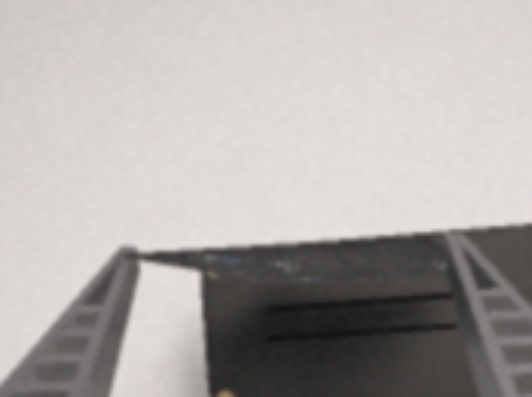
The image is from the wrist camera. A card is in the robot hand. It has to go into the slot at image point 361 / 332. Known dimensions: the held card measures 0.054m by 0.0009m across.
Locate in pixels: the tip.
[366, 278]

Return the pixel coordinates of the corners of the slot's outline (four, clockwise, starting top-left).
[268, 336], [454, 322], [455, 329], [269, 342]

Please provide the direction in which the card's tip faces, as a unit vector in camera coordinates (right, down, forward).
[0.29, 0.07, 0.96]

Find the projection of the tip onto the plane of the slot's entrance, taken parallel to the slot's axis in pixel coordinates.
[366, 278]

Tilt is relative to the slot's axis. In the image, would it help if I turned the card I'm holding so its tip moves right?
No

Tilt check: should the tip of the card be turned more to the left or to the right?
left

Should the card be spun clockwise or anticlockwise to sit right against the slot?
anticlockwise

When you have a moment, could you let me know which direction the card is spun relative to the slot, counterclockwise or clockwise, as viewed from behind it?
Clockwise

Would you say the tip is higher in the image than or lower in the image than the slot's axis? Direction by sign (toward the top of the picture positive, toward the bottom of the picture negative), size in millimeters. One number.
+15.6

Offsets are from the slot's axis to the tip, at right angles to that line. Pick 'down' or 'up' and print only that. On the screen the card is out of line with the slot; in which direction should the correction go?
down
